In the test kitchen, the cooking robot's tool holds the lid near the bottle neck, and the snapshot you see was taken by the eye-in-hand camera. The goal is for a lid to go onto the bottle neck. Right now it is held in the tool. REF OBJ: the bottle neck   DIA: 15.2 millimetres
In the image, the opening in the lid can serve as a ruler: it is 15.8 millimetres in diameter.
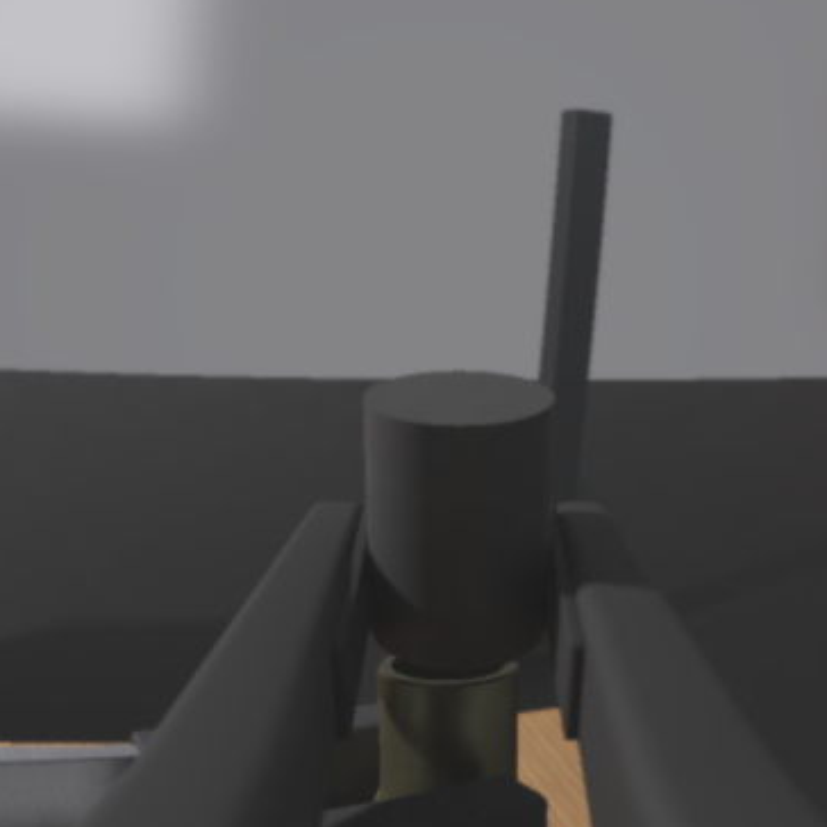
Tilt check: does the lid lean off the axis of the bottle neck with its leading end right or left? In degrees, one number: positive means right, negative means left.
-1
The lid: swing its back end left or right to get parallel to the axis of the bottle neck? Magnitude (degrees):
Left, 1°
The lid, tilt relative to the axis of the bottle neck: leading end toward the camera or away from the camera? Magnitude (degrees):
Away, 16°
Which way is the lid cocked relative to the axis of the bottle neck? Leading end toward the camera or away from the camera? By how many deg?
Away, 16°
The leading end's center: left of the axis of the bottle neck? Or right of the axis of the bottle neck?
Right
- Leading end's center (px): (458,626)
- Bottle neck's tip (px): (447,663)
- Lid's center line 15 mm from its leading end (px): (458,501)
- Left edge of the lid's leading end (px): (370,626)
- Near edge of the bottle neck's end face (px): (447,684)
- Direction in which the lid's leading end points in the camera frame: [0.00, 0.99, 0.17]
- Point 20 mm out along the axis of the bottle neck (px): (445,483)
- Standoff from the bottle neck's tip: 4.1 mm
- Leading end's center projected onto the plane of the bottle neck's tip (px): (458,662)
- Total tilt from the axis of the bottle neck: 16°
